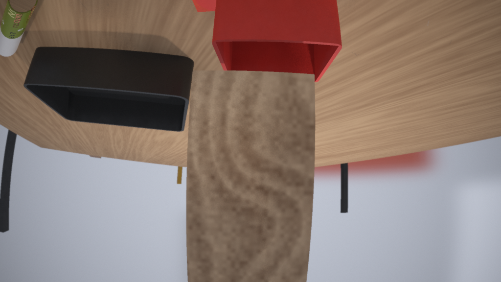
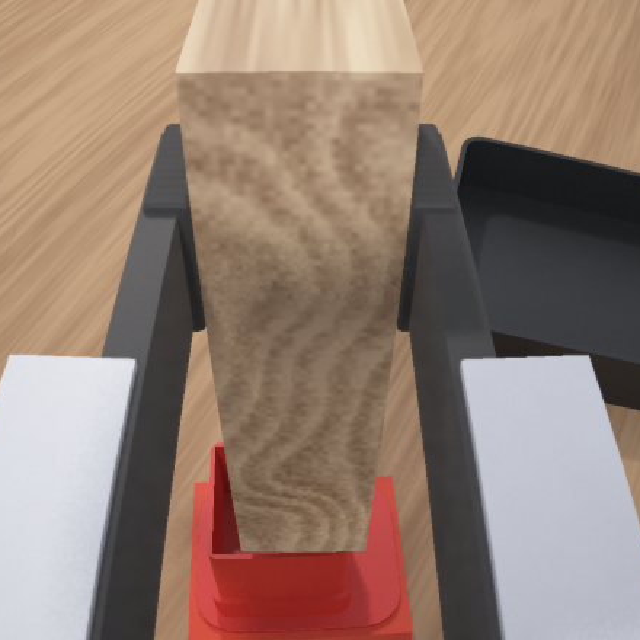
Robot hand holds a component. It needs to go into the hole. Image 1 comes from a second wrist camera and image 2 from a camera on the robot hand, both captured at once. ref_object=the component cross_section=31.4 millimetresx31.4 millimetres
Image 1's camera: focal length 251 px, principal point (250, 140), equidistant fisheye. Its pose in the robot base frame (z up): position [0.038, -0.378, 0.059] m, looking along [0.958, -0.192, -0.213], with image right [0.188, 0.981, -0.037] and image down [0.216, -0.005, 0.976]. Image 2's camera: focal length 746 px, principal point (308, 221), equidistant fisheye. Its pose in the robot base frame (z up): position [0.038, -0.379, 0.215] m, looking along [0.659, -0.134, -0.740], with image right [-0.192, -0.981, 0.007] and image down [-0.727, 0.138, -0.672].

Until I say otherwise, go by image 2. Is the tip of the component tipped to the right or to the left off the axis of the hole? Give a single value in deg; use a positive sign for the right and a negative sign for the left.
0
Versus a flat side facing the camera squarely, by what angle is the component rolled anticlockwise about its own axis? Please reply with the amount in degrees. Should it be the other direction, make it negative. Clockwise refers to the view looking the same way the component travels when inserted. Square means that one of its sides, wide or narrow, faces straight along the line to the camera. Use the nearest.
-1
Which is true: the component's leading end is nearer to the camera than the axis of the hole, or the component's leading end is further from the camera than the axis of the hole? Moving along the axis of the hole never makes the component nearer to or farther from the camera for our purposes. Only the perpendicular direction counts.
Nearer
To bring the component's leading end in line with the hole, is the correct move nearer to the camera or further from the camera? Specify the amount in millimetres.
Further, 7 mm
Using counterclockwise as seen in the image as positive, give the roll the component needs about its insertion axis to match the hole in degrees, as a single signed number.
3
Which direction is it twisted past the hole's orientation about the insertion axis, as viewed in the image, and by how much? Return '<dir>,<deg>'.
clockwise,3
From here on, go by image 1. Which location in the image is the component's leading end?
(253, 88)
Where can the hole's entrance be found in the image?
(275, 64)
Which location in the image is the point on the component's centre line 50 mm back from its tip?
(248, 246)
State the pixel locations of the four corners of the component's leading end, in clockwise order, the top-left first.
(192, 70), (314, 74), (294, 101), (211, 98)
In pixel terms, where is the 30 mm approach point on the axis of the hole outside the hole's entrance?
(273, 150)
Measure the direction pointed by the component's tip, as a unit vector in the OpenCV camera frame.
[0.03, -1.00, 0.07]
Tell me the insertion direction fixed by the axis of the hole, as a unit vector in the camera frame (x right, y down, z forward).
[0.03, -1.00, 0.07]
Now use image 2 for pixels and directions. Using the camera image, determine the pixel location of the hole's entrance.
(277, 496)
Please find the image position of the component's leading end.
(303, 499)
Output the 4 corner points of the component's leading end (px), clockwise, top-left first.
(247, 449), (360, 450), (365, 551), (241, 550)
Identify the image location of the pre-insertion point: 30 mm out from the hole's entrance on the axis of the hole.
(273, 438)
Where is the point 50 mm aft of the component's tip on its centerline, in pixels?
(302, 385)
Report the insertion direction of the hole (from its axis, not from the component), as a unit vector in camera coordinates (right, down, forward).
[0.00, 0.77, 0.63]
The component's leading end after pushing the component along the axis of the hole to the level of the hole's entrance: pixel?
(303, 518)
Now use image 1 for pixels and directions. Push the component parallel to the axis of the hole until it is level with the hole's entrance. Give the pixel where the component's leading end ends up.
(254, 56)
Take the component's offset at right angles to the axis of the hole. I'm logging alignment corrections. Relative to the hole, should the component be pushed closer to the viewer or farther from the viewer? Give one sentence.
It should be pushed farther from the viewer.
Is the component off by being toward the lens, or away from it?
Toward the lens, 7 mm.
